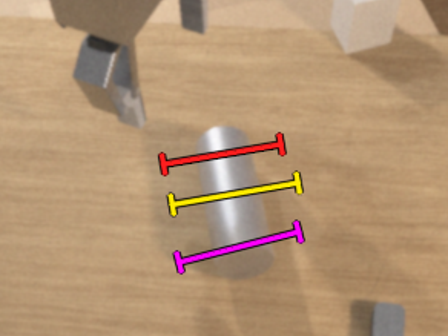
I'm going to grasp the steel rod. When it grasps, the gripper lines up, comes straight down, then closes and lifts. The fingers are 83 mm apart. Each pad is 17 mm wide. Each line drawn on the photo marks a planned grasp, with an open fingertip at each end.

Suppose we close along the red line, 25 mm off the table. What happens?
It slips out of the fingers as they lift.
